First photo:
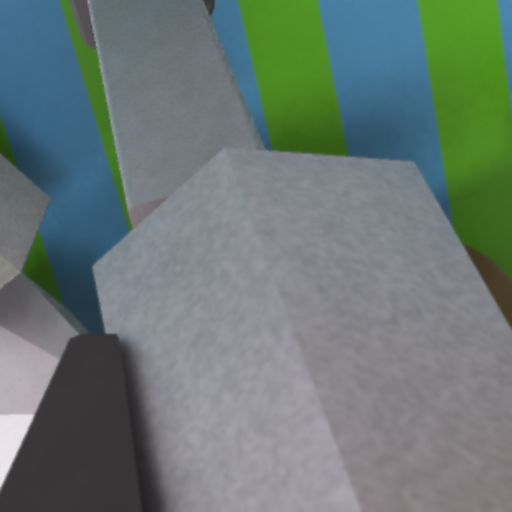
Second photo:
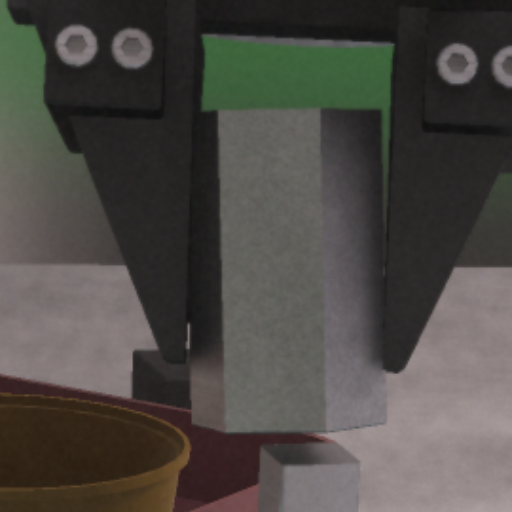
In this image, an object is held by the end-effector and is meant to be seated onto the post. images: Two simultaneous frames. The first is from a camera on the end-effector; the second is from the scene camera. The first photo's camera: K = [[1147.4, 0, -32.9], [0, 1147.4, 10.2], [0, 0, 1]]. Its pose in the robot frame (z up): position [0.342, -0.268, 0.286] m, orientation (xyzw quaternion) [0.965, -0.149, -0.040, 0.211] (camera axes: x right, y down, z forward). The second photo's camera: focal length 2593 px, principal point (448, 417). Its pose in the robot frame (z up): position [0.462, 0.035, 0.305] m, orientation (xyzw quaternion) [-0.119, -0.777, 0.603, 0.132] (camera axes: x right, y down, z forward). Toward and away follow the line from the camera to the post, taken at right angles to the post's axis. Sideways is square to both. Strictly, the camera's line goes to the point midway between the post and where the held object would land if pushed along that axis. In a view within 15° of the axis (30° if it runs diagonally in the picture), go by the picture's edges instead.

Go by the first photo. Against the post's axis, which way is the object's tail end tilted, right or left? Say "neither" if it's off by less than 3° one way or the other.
neither

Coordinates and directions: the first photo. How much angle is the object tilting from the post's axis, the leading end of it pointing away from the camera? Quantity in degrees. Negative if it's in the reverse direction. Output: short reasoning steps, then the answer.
If it were straight, the object would be seen about 40° from end-on
It's seen about 49° from end-on
Its tail end leans 49 - 40 = 9° away from the camera, so its leading end points towards the camera
Answer: -9

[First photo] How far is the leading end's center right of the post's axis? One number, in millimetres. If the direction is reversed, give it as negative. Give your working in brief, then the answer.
Leading end at (271, 274), post at (216, 248)
Gap along the axis ≈ 4.7 mm
Pushed straight on, it lands at (258, 239)
Its miss has a component of 42.6 px right
Scale that way ≈ 11.84 px/mm
Offset = 42.6 / 11.84 = 3.6 mm
Answer: 3.6

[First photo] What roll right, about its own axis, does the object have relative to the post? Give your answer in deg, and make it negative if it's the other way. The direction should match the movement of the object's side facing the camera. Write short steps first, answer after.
Across its leading end, its midline runs from (120, 321) to (428, 224)
Matched to the post, that would run from (117, 313) to (430, 233)
So it's rolled about 5° left
Answer: -5
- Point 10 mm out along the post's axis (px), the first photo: (240, 326)
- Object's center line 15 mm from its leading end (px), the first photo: (329, 430)
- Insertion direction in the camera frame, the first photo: [0.02, -0.42, 0.91]
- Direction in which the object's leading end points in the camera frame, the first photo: [-0.05, -0.54, 0.84]
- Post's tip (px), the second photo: (310, 453)
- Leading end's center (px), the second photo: (288, 424)
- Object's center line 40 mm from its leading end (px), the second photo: (283, 160)
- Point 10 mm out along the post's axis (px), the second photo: (313, 390)
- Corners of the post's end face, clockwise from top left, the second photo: (259, 444), (337, 442), (362, 463), (282, 466)
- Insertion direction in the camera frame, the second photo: [-0.06, 0.97, 0.24]
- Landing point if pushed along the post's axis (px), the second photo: (287, 454)
